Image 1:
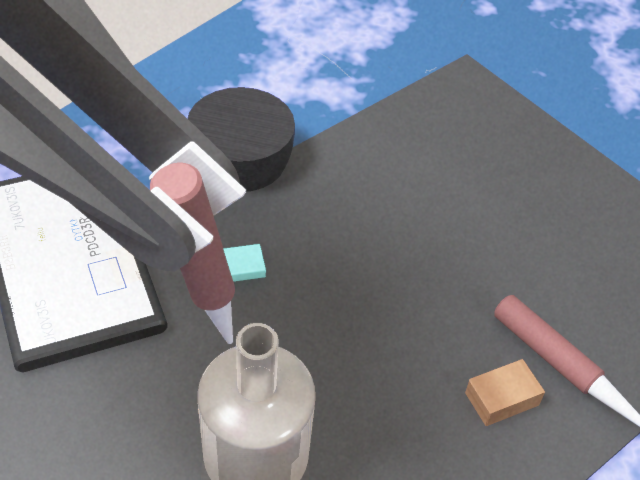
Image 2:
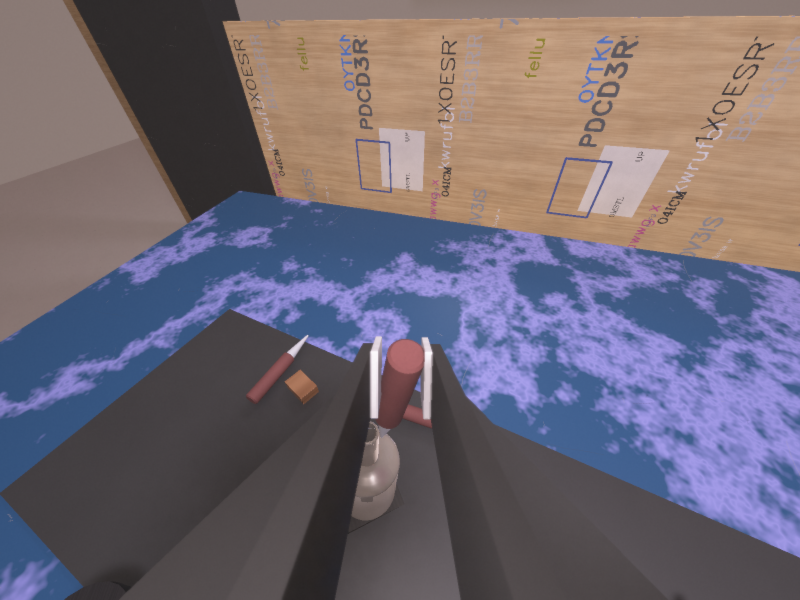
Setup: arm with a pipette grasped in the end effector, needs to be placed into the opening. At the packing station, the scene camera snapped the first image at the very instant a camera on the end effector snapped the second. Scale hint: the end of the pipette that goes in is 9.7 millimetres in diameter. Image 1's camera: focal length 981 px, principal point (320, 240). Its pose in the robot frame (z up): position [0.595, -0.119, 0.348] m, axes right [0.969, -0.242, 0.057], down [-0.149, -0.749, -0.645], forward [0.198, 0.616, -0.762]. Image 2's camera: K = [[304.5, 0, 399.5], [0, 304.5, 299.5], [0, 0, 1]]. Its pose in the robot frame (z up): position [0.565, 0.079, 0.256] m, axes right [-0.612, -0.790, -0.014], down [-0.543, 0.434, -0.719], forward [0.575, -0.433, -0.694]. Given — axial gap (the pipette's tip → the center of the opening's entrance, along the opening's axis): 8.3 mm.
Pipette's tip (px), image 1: (229, 341)
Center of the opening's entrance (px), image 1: (257, 340)
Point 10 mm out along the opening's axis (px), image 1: (257, 324)
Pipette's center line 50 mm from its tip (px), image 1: (199, 252)
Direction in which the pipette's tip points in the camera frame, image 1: [0.08, 0.56, 0.83]
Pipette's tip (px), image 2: (381, 435)
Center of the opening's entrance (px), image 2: (366, 432)
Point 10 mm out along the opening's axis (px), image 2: (366, 423)
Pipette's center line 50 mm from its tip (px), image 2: (394, 395)
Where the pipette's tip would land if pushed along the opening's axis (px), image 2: (381, 442)
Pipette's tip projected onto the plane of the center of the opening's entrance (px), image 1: (230, 354)
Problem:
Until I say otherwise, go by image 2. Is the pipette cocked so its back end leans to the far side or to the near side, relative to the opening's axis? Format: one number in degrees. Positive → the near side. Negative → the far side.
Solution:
7
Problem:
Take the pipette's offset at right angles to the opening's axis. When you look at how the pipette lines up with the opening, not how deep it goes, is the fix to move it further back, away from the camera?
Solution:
Yes
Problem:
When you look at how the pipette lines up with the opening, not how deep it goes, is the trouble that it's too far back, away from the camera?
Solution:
No
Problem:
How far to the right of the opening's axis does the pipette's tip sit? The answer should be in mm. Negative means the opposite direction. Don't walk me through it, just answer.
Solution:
8
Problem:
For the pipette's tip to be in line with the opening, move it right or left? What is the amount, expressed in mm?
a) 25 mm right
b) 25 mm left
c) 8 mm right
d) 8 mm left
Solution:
d
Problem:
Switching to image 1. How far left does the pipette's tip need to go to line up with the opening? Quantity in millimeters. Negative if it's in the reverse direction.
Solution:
-8
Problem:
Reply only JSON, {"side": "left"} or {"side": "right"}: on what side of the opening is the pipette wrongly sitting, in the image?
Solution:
{"side": "left"}
